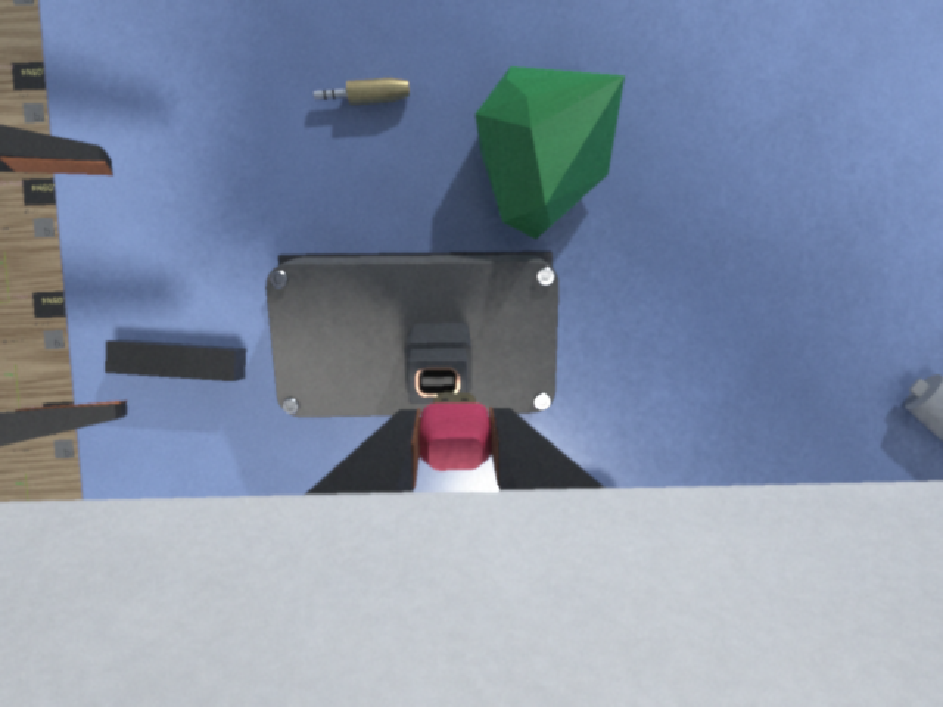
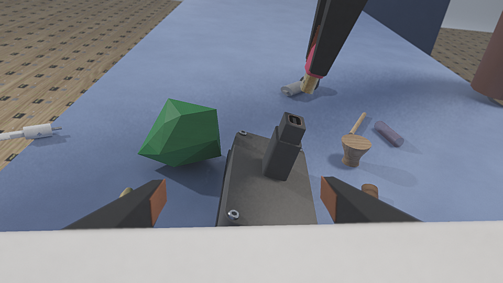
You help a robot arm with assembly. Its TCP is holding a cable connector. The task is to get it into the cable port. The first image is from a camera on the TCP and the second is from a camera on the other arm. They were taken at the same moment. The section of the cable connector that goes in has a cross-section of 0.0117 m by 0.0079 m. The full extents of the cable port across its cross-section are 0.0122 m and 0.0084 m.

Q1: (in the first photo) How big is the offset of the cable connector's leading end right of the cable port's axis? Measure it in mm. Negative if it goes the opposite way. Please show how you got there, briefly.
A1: Tip at (454,406), cable port at (437,382)
Gap along the axis ≈ 20.3 mm
Pushed straight in, it lands at (454,382)
Its miss has a component of 16.9 px right
Scale that way ≈ 3.27 px/mm
Offset = 16.9 / 3.27 = 5.2 mm
So: 5.2
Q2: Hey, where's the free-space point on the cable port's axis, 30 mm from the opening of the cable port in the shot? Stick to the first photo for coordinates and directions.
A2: (434,418)
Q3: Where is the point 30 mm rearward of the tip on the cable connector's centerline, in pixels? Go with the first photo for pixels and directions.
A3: (455,453)
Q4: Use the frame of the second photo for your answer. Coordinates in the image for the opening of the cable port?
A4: (295,120)
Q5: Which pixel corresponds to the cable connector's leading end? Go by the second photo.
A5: (306,89)
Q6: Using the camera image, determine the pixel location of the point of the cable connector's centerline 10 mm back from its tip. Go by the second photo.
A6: (312,75)
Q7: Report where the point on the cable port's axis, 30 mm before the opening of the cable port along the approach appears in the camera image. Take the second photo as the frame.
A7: (312,78)
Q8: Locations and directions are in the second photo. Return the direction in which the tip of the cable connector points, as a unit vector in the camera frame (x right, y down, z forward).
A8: [-0.30, 0.81, 0.50]
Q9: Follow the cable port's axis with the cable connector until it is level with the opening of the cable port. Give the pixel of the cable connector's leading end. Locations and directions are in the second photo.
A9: (294,116)
